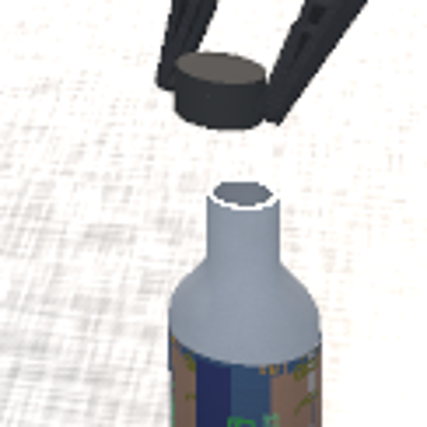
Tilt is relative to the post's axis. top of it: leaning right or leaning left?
right

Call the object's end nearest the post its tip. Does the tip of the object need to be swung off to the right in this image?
Yes.

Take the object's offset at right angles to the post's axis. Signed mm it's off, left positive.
6.3 mm

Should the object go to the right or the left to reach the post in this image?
The right

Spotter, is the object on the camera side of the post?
No

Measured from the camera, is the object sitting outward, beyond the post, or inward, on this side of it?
Outward
